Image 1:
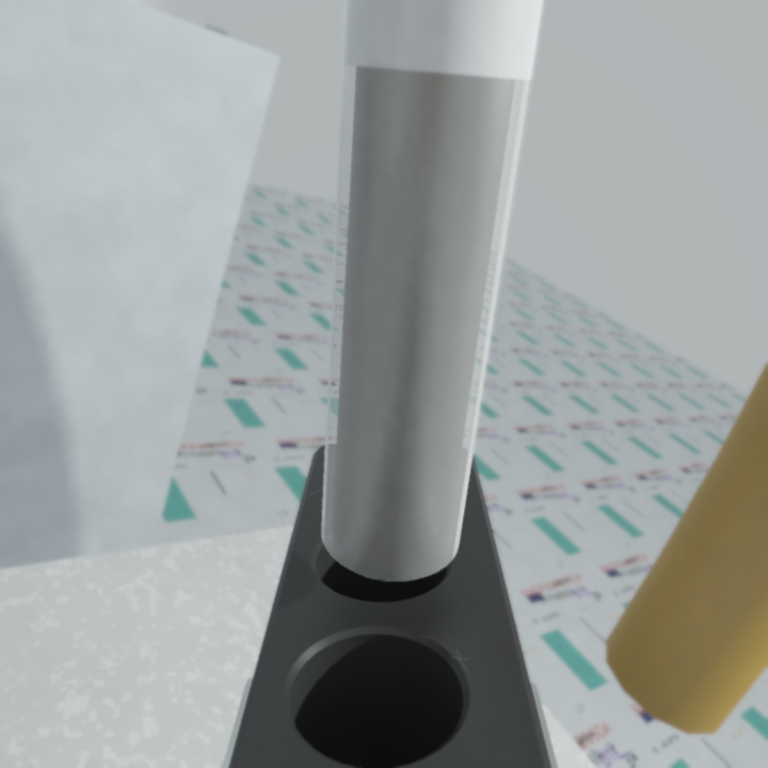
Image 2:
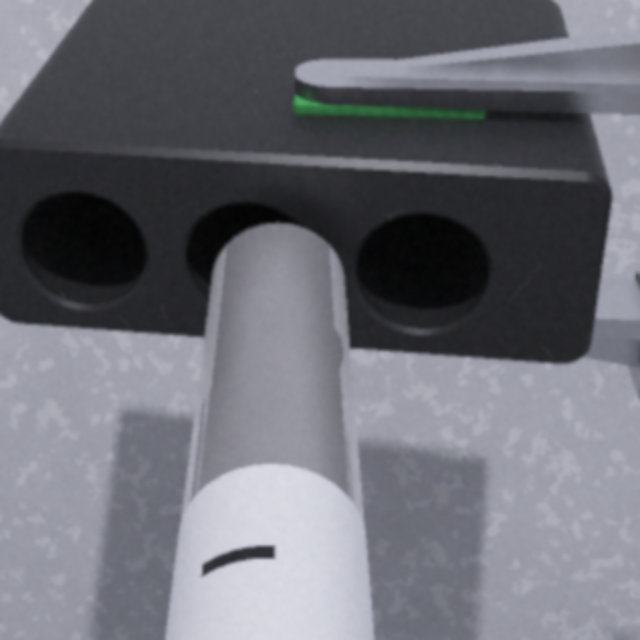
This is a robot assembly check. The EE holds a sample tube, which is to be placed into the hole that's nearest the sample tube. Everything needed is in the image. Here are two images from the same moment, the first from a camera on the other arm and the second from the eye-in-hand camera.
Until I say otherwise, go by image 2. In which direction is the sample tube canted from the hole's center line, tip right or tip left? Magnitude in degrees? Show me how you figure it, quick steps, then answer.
Tip at (278, 280)
50 mm back along its center line: (273, 487)
If it were straight, that would be at (230, 511)
The difference has a component of 36.3 px right
At about 9.07 px/mm, that's 36.3 / 9.07 = 4.0 mm
Its back end leans asin(4.0 / 50) = 5° that way, so its tip points left
=> 5 degrees left

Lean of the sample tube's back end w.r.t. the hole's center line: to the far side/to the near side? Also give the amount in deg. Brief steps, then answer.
If it were straight, the sample tube would be seen about 32° from end-on
It's seen about 27° from end-on
Its back end leans 32 - 27 = 5° to the near side, so its tip points to the far side
=> 5 degrees to the near side
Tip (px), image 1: (389, 538)
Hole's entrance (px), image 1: (381, 557)
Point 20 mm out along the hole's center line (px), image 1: (381, 435)
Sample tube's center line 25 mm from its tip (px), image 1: (405, 377)
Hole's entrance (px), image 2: (249, 263)
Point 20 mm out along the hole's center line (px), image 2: (230, 336)
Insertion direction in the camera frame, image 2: [0.13, -0.44, 0.89]
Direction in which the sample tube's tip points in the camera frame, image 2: [0.04, -0.38, 0.92]
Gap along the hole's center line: 6.5 mm
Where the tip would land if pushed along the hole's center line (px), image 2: (282, 258)
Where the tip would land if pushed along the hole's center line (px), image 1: (389, 577)
